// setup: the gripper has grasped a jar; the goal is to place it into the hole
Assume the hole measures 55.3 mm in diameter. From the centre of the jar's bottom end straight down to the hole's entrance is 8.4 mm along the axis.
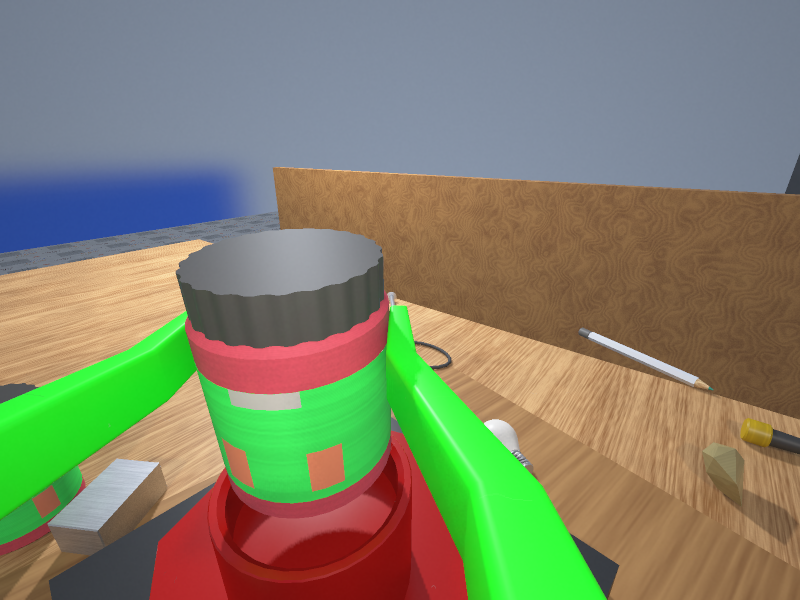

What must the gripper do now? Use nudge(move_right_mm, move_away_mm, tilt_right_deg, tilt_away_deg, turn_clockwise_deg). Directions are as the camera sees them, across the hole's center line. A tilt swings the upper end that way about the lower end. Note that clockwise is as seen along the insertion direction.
nudge(-0.7, -4.6, 1, 4, 0)

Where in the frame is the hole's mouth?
(314,477)

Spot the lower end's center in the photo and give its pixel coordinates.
(313,447)

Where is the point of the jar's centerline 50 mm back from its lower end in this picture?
(294,315)

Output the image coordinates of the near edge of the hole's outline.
(324,558)

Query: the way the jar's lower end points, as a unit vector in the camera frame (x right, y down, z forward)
[0.00, 0.90, 0.44]

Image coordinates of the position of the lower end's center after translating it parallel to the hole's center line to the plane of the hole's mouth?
(315,466)

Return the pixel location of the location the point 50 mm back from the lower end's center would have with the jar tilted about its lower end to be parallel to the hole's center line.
(297,310)

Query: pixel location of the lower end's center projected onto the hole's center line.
(312,458)
